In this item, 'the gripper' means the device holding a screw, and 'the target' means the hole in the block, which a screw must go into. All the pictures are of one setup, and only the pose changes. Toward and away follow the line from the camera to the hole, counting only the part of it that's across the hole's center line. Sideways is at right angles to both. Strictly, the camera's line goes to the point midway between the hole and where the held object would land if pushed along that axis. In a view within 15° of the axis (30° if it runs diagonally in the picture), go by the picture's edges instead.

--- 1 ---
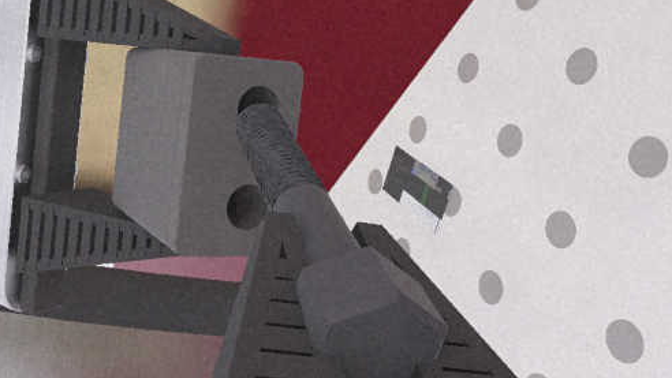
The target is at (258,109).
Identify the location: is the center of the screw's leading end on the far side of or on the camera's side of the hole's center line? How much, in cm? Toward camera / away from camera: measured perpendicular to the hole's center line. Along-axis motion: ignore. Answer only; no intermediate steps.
Camera's side, 0.24 cm

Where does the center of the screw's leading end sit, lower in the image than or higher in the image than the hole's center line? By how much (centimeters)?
Lower, 0.32 cm

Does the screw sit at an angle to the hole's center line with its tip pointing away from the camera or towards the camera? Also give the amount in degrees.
Away, 13°

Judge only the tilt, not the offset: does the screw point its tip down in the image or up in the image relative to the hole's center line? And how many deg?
Up, 19°

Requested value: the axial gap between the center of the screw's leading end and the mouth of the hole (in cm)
0.56 cm

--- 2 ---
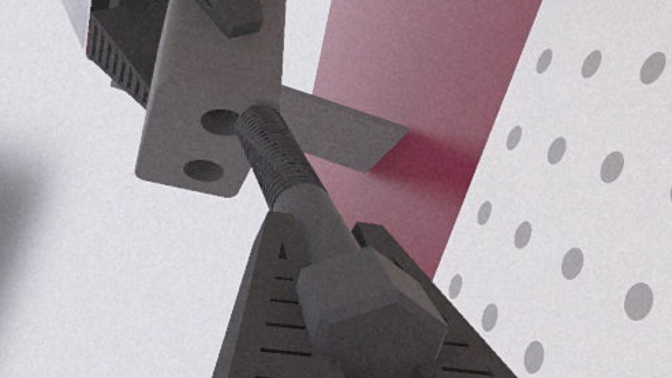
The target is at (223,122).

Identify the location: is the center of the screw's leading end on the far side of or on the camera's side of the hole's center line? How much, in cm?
Camera's side, 0.74 cm

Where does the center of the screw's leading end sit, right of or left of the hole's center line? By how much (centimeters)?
Right, 0.74 cm

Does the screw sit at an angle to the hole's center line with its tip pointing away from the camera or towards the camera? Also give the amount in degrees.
Away, 32°

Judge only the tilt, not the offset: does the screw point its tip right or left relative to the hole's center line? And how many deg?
Left, 12°

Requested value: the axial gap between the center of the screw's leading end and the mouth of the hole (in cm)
0.47 cm

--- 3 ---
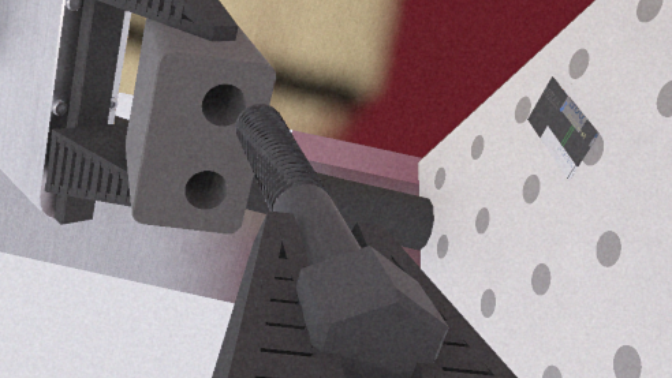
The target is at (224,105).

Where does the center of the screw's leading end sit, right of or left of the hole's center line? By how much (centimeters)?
Right, 0.45 cm

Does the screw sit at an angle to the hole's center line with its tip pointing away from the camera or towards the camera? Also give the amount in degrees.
Towards, 2°

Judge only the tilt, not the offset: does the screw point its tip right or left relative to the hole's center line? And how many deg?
Right, 1°

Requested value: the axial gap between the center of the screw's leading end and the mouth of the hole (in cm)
1.50 cm

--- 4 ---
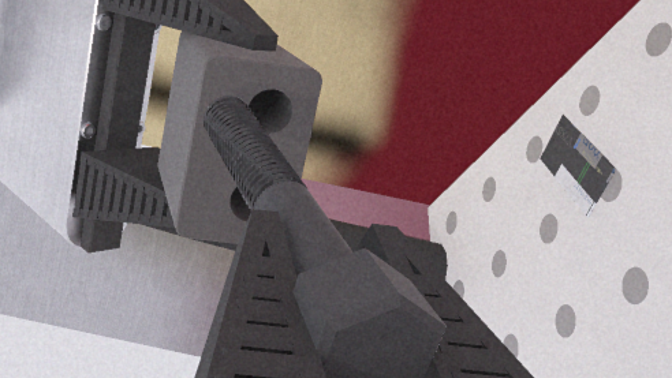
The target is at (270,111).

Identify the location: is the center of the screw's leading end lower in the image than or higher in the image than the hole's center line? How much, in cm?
Higher, 0.23 cm

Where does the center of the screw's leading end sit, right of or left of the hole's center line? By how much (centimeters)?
Left, 1.22 cm

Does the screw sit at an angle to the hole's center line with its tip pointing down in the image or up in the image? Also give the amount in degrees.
Up, 9°

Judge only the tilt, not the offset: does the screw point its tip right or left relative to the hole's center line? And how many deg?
Left, 5°

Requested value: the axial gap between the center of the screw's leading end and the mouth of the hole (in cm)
1.16 cm

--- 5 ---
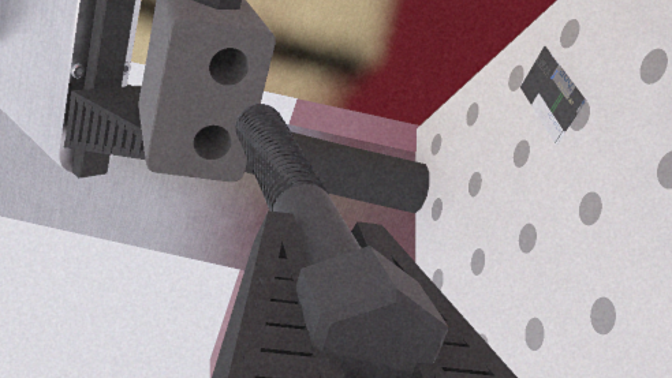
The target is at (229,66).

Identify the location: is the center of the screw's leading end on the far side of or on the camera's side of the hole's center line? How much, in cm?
0.00 cm

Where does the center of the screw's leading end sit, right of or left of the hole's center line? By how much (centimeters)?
0.00 cm

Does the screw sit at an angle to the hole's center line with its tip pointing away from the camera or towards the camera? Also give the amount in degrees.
0°

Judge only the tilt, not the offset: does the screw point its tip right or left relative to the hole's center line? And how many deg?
0°

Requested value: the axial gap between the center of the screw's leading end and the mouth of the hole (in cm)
3.69 cm

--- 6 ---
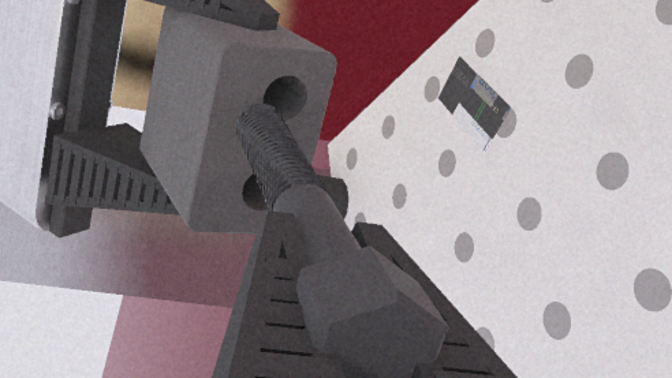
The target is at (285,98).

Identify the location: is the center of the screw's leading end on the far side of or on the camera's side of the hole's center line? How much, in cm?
Camera's side, 0.33 cm

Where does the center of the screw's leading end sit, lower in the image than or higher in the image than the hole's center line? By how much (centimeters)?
Lower, 0.78 cm

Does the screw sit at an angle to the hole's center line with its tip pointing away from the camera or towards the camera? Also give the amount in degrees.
Away, 7°

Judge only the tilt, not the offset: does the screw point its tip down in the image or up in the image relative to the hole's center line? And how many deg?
Up, 9°

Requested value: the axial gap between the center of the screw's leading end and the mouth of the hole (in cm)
0.40 cm
